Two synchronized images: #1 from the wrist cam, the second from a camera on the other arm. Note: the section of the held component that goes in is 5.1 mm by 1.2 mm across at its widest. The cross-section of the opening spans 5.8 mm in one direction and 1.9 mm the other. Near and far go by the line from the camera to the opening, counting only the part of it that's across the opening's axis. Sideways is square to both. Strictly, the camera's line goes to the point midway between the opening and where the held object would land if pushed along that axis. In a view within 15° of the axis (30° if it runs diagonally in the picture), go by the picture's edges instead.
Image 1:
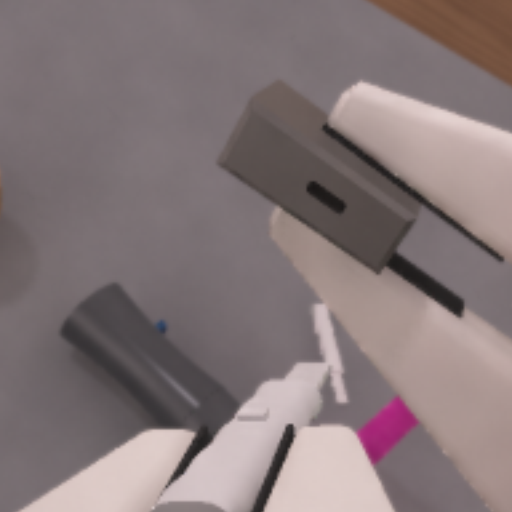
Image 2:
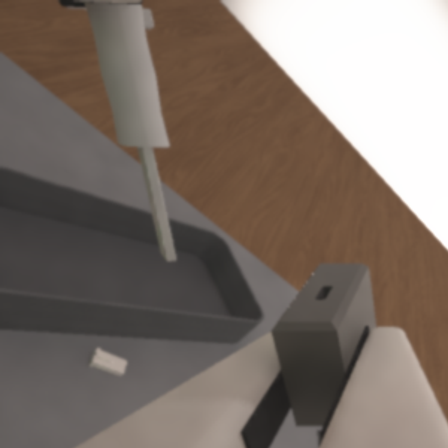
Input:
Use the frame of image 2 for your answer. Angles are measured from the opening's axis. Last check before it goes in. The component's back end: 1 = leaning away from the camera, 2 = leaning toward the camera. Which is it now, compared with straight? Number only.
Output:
1

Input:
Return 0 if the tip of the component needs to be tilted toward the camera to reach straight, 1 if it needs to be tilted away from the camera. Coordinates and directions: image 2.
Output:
1

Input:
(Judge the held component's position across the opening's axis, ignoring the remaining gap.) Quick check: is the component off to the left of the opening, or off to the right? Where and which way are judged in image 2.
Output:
It's off to the left.

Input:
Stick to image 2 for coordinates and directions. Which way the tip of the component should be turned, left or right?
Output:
It should be turned to the right.

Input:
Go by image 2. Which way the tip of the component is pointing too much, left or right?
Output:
It points too much to the left.

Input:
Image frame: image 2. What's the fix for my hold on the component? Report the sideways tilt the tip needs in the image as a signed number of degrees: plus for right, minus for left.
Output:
6°

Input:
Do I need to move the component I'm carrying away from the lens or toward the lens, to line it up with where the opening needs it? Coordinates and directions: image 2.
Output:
I need to move it away from the lens.
